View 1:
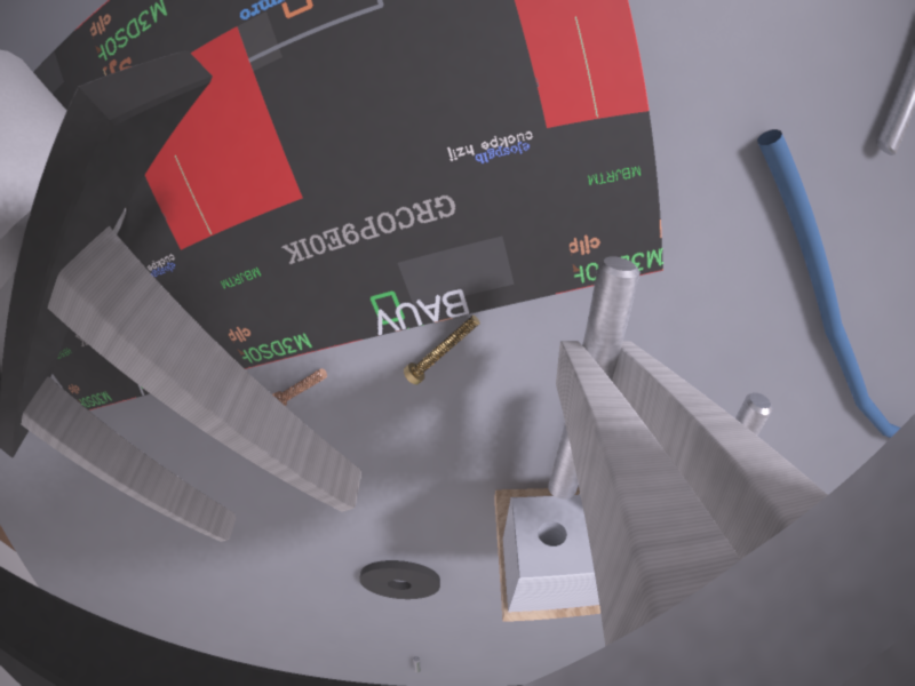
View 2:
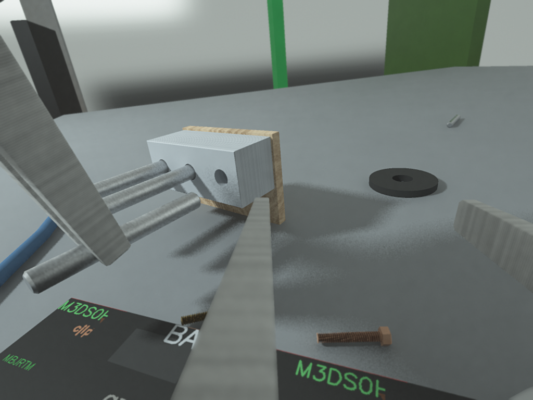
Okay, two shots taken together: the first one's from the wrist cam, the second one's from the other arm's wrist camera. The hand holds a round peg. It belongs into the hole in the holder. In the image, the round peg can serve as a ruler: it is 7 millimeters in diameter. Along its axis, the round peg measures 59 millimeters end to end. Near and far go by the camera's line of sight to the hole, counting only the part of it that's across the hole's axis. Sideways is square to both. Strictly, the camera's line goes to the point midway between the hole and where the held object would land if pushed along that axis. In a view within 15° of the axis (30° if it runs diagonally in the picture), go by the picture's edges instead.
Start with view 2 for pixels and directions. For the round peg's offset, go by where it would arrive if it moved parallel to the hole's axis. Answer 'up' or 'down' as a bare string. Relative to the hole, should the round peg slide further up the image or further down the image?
up

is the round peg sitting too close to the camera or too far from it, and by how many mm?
too far from the camera, 1.9 mm
